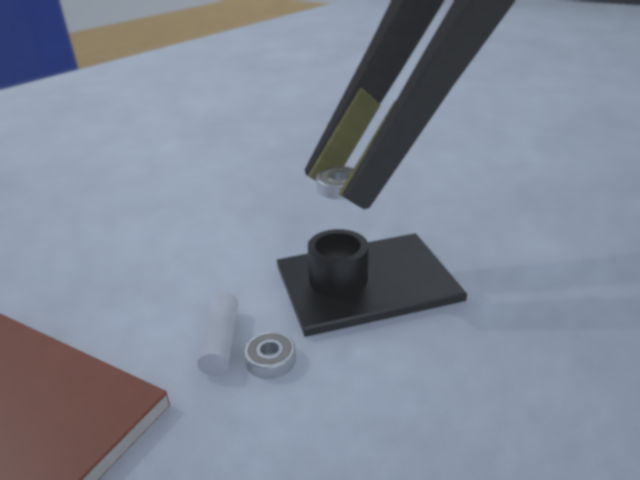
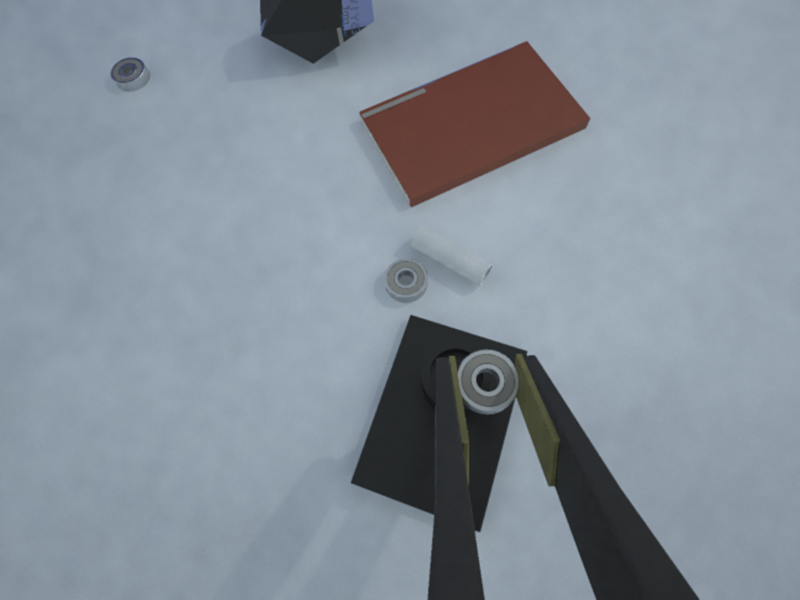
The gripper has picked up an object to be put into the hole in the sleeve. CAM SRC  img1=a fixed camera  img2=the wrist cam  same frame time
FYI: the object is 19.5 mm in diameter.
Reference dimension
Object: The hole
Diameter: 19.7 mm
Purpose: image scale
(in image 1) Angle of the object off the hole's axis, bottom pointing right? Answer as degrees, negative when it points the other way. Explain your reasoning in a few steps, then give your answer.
Bottom at (340, 188)
10 mm back along its center line: (339, 166)
If it were straight, that would be at (339, 166)
The difference has a component of 0.0 px left
At about 2.43 px/mm, that's 0.0 / 2.43 = 0.0 mm
Its upper end leans asin(0.0 / 10) = 0° that way
Answer: 0
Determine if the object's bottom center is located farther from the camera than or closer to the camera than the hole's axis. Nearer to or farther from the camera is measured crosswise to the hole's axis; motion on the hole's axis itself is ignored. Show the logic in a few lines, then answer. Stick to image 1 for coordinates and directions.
Image 1: bottom at (340, 188), hole at (337, 244)
Image 2: bottom at (485, 383), hole at (456, 374)
Let g be the gap along the axis, d the offset away from image 1's camera, and s the offset to the right in image 1
s ≈ 1.3 mm
In image 1 it looks 23.8 mm out along the axis: 0.84 g + 0.55 d = 23.8
In image 2 it looks 9.8 mm across the axis (right is positive): 0.95 d - 0.31 s = 9.8
Solving: g = 21.3 mm, d = 10.7 mm
Answer: farther
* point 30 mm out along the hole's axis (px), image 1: (336, 181)
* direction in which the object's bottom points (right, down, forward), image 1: [0.03, 0.84, 0.54]
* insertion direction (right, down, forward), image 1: [0.03, 0.84, 0.54]
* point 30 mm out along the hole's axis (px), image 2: (462, 354)
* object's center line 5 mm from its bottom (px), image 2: (487, 380)
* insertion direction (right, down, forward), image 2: [0.05, 0.35, 0.93]
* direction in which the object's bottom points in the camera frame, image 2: [0.05, 0.35, 0.93]
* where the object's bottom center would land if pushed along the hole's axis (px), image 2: (478, 394)
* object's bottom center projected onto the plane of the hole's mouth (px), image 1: (340, 231)
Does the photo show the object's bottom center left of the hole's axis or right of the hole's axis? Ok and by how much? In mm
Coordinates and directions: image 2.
7.8 mm right
